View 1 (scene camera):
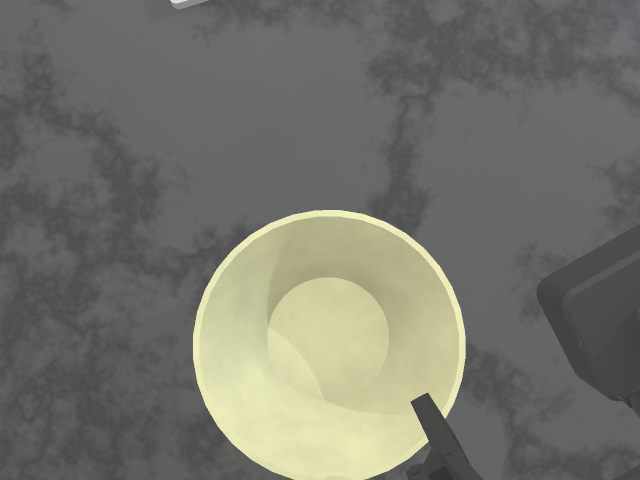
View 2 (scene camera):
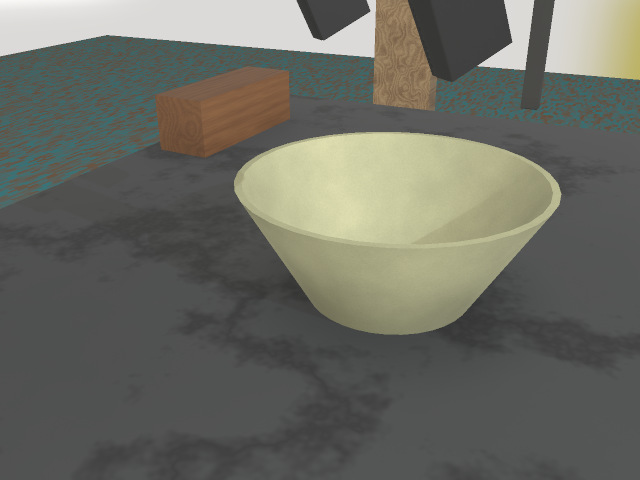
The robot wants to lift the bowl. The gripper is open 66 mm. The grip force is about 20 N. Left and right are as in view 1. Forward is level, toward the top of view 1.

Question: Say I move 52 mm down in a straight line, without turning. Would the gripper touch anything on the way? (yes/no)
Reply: no
